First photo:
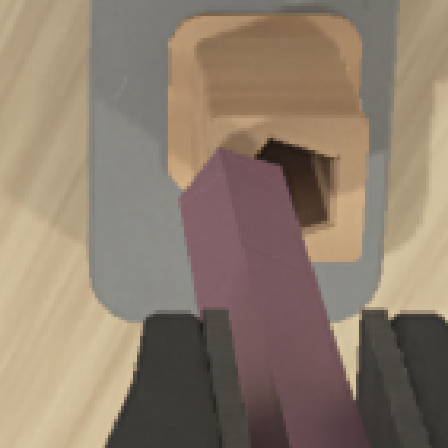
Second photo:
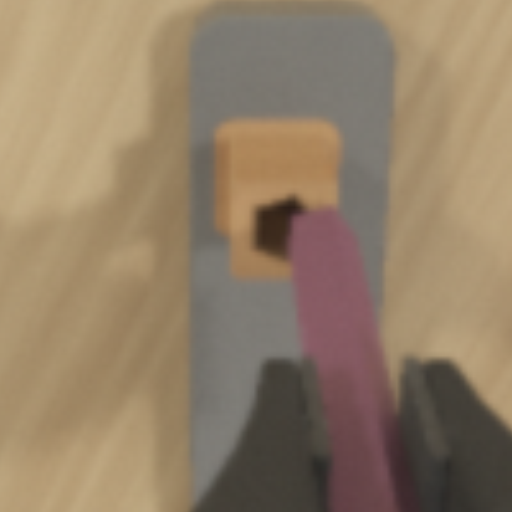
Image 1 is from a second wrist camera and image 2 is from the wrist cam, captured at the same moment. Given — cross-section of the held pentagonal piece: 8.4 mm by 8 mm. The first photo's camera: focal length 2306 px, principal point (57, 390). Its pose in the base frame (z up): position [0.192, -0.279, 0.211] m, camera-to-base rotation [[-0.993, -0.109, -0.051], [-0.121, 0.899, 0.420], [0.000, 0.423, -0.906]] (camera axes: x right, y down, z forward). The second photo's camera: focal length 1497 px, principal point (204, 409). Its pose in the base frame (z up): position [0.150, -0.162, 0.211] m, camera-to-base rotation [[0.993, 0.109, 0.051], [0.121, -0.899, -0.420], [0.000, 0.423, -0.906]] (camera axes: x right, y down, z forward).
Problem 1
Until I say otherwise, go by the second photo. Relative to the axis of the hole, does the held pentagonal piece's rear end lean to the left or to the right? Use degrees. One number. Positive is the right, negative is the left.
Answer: -0.8

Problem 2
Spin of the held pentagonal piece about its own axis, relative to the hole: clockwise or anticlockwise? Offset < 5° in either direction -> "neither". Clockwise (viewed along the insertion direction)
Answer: neither

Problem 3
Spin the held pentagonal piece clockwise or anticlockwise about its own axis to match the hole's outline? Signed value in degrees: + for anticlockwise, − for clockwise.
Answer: 0.0

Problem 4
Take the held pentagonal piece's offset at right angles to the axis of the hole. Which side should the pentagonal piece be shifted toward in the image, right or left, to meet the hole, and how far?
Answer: Left, 4.2 mm

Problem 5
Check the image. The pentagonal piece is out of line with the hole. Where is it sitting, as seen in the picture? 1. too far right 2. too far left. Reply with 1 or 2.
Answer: 1

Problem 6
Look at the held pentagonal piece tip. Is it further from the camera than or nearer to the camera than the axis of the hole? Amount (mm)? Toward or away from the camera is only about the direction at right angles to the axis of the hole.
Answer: further, 1.0 mm

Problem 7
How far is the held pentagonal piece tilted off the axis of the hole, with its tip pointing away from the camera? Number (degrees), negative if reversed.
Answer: -2.6
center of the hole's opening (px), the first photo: (285, 191)
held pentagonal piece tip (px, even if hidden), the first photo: (233, 196)
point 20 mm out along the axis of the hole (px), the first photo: (310, 286)
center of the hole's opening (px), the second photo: (283, 231)
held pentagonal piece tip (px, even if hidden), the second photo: (319, 235)
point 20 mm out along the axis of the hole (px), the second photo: (292, 288)
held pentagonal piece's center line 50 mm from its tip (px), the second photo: (355, 434)
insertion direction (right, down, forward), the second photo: [0.00, -0.42, 0.91]
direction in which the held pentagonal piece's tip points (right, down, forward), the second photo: [0.00, -0.47, 0.88]
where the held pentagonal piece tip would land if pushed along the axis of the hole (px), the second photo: (319, 231)
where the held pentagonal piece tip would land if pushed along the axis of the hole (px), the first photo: (232, 189)
